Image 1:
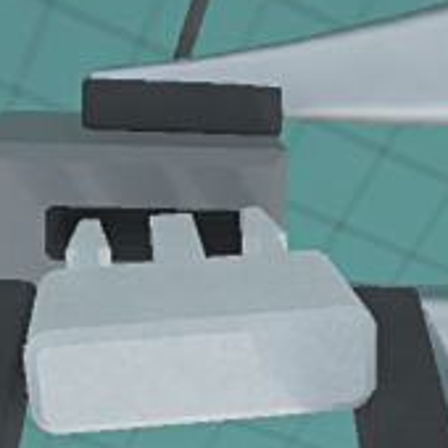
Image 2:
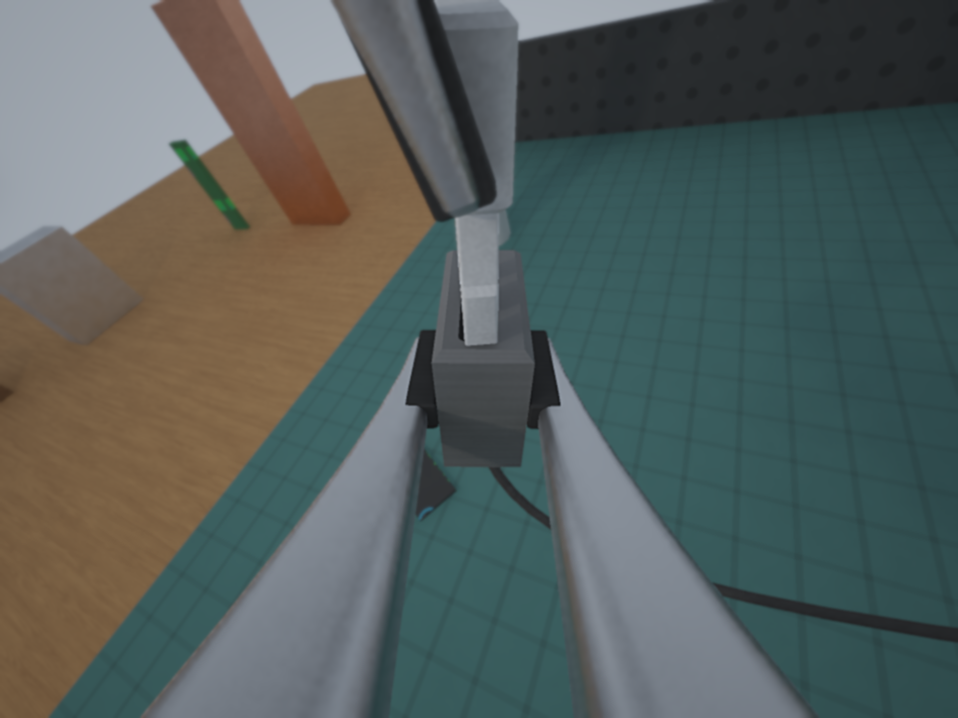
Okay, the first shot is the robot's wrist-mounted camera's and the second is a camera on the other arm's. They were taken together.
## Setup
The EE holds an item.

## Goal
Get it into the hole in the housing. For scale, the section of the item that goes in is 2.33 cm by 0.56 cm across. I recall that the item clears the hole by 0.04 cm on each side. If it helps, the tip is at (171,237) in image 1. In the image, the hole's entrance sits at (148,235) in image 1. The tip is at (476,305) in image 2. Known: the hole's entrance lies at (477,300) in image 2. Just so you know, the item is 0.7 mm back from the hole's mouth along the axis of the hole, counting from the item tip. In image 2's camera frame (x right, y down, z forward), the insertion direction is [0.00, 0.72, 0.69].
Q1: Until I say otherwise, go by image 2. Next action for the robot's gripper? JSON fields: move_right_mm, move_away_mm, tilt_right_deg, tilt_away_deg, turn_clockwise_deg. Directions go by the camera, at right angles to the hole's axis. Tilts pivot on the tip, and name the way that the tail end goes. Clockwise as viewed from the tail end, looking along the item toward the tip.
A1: {"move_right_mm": 0.1, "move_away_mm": 2.7, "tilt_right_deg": 1, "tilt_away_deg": 3, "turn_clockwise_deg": 5}
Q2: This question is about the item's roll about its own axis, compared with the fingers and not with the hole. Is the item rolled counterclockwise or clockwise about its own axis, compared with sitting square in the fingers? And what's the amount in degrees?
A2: 4° counterclockwise
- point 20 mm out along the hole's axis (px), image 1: (146,280)
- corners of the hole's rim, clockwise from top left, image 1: (43,205), (253,210), (250,264), (44,260)
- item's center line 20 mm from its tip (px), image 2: (472,204)
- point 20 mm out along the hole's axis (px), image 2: (476,199)
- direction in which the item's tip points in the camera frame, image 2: [0.03, 0.69, 0.73]
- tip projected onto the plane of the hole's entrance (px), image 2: (476,308)
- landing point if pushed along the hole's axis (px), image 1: (171,236)
